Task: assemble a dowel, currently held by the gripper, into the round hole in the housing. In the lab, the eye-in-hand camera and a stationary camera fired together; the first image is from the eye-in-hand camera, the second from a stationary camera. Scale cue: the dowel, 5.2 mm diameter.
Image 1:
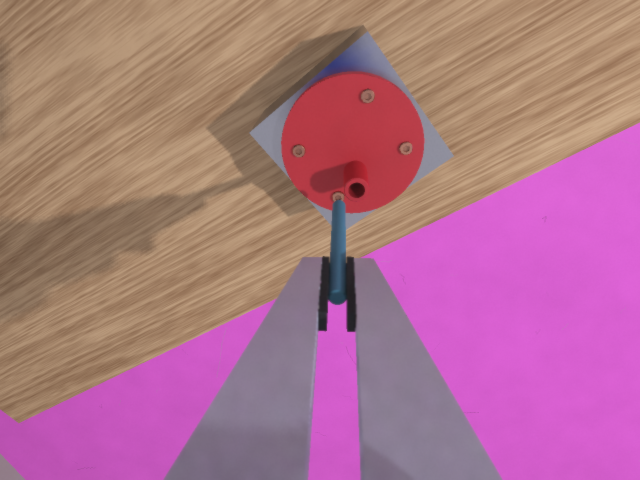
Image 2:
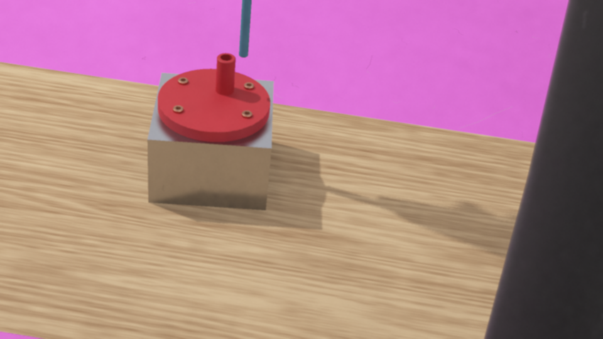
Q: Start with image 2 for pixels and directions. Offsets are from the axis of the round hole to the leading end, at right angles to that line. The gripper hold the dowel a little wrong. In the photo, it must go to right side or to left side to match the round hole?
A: Left side

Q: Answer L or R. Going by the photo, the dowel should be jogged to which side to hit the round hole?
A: L

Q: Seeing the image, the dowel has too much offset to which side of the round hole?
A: The right
